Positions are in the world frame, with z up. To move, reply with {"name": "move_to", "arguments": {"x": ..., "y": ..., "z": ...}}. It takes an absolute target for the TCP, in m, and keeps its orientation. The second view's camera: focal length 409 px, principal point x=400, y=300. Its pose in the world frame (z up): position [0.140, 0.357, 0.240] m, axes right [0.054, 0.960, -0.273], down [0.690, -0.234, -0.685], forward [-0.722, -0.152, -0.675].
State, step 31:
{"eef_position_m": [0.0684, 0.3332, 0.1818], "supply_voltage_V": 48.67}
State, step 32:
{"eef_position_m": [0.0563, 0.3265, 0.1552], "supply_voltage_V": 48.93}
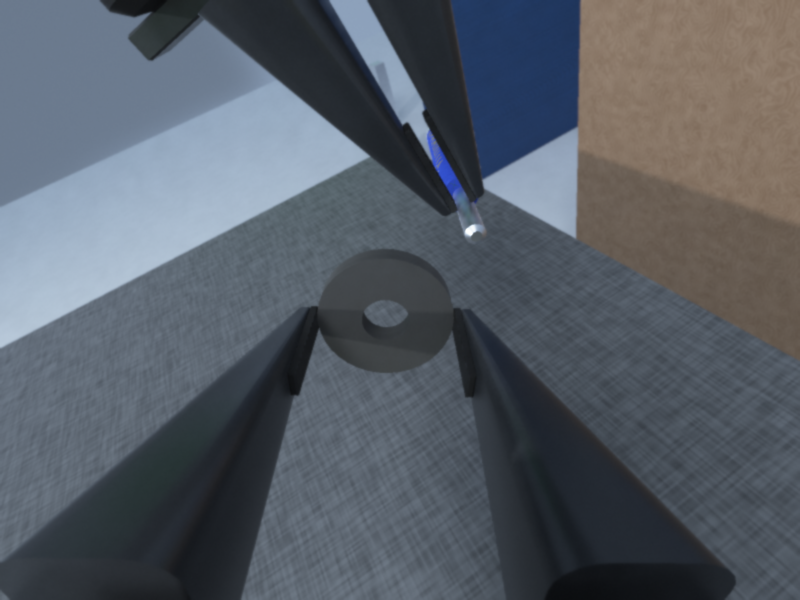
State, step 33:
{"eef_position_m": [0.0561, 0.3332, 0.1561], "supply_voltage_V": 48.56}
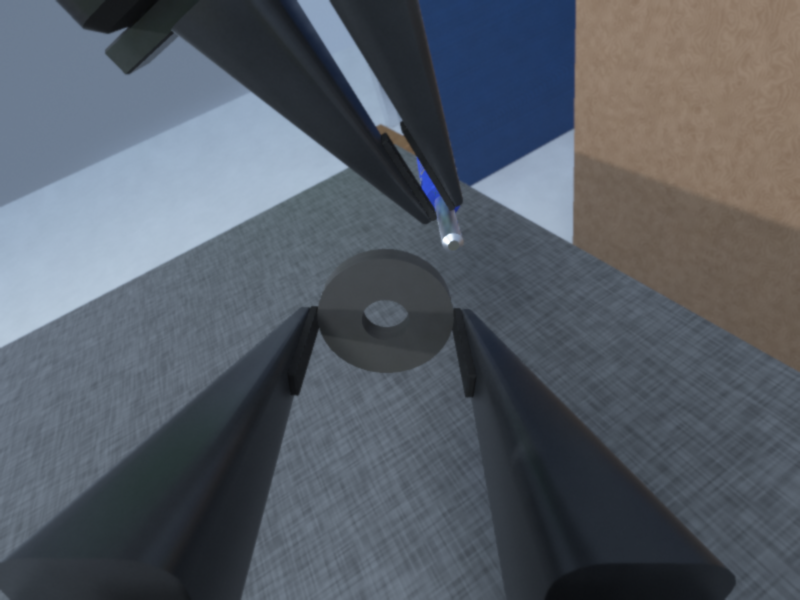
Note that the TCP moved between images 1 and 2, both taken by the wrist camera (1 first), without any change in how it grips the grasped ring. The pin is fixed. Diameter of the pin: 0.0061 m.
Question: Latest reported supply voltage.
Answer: 48.56 V
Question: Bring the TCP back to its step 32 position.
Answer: {"name": "move_to", "arguments": {"x": 0.0563, "y": 0.3265, "z": 0.1552}}
